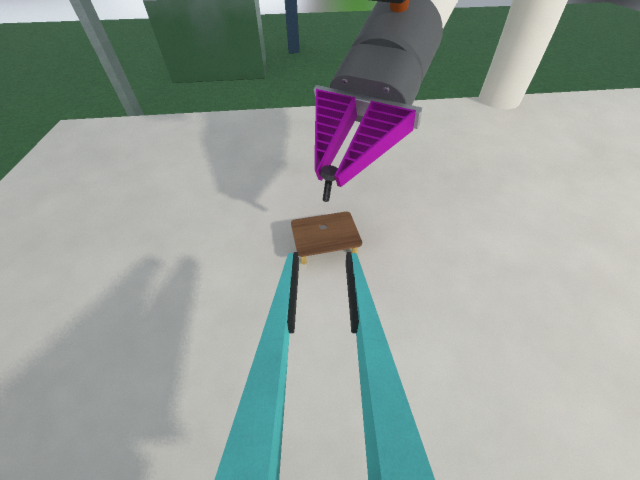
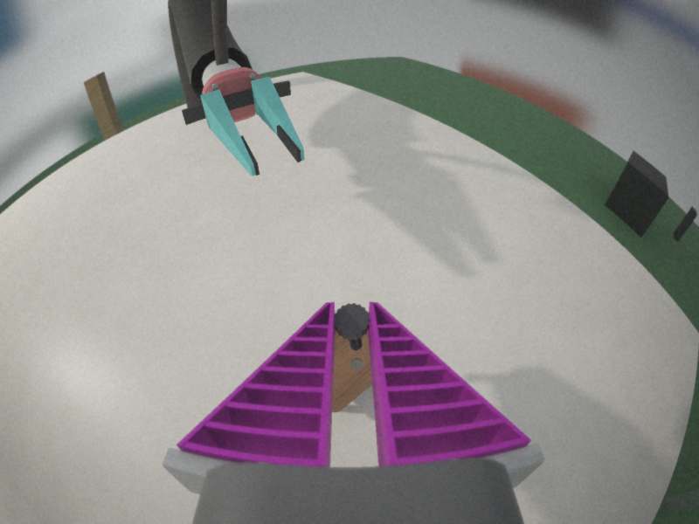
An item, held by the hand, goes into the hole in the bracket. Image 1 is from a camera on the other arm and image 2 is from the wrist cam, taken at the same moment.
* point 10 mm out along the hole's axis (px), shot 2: (357, 357)
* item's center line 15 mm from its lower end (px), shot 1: (328, 185)
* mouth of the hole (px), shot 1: (323, 226)
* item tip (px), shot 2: (356, 345)
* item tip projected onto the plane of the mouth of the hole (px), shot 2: (354, 366)
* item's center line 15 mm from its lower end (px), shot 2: (354, 333)
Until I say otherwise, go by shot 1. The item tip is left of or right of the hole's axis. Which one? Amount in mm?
2.2 mm right
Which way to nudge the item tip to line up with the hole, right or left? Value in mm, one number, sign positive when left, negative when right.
2.2
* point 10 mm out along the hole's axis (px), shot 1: (323, 218)
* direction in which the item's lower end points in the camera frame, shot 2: [0.09, 0.57, 0.81]
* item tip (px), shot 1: (325, 200)
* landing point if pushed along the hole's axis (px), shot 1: (325, 225)
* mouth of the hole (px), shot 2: (357, 364)
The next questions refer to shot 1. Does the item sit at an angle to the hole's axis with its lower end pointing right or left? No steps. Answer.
left
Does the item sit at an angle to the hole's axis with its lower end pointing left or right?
left
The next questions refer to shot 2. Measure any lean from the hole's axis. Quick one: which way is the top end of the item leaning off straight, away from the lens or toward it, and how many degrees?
Toward the lens, 4.3°
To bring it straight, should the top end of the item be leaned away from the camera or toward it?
Lean it 4.3 degrees away from the camera.
